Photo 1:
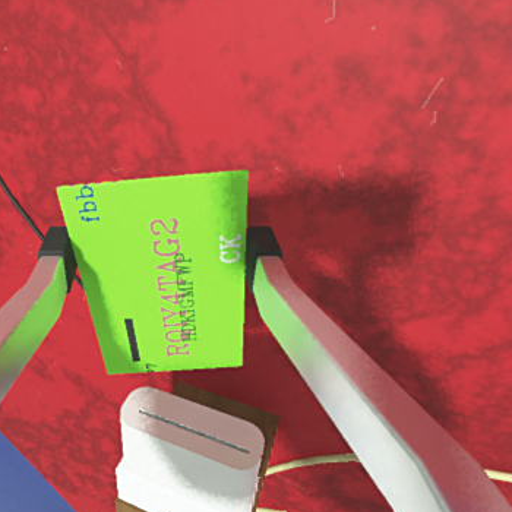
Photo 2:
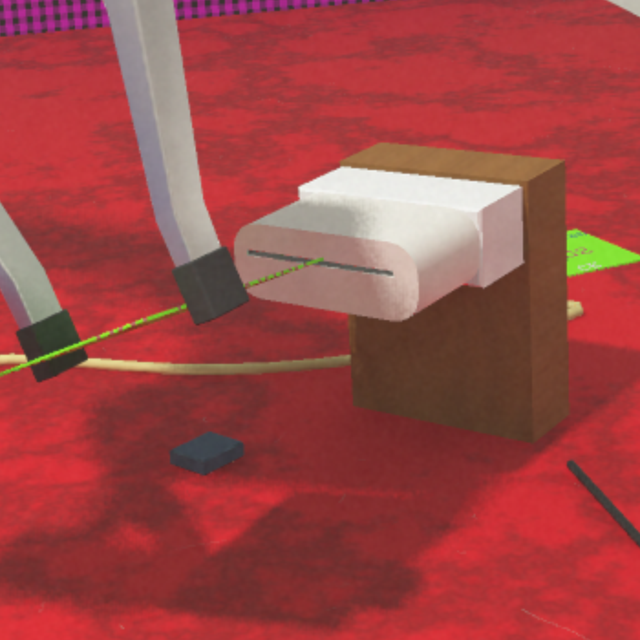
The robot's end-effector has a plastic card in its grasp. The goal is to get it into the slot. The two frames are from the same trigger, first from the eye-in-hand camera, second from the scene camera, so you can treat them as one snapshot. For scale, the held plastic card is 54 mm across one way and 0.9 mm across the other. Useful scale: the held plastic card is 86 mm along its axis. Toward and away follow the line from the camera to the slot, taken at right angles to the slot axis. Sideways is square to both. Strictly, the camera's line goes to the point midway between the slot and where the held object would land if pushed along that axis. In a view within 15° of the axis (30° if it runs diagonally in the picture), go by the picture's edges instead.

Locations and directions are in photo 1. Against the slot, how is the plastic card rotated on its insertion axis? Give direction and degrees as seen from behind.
Anticlockwise 24.3°
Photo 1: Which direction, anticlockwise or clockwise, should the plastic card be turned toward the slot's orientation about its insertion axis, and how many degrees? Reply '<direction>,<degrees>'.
clockwise,24.3
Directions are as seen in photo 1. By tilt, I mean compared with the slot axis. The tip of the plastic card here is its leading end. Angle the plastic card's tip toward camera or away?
toward
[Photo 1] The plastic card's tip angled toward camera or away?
away
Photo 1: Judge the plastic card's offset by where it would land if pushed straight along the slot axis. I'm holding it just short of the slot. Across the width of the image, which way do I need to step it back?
To the right.
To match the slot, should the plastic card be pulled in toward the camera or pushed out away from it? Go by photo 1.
Pushed out
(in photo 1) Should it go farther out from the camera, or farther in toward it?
Farther out from the camera, 5.1 mm.
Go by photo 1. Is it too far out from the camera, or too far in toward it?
Too far in toward the camera, 5.1 mm.
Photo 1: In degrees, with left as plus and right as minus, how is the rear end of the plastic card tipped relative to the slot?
+5.1°
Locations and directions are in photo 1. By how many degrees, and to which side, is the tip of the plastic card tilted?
5.1° to the right
